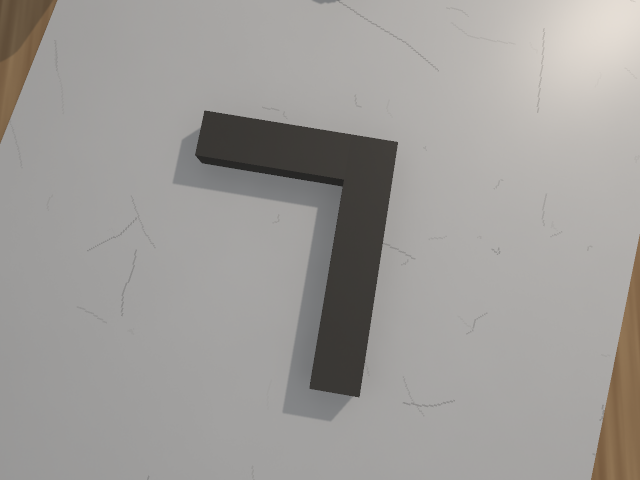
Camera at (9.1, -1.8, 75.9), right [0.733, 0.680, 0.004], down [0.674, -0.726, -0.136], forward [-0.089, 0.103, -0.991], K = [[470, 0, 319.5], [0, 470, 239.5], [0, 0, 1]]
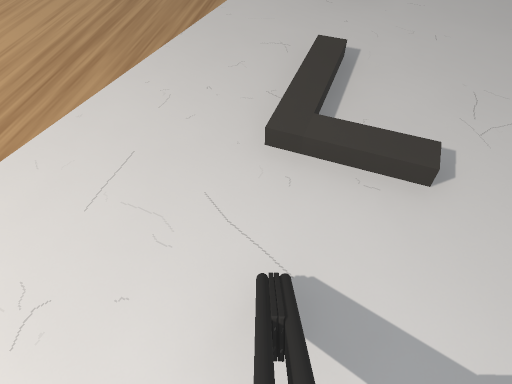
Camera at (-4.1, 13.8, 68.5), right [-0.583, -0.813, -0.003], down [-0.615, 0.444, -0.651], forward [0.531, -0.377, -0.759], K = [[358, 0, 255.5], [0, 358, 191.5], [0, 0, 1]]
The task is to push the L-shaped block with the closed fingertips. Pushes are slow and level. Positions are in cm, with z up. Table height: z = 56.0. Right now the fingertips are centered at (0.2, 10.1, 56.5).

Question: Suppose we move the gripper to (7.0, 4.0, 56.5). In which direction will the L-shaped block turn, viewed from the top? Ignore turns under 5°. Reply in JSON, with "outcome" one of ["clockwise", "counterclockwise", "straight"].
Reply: {"outcome": "clockwise"}

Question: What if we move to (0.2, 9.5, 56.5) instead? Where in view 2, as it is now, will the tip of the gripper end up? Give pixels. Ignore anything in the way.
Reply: (285, 281)

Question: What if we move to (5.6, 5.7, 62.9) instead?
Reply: (285, 20)
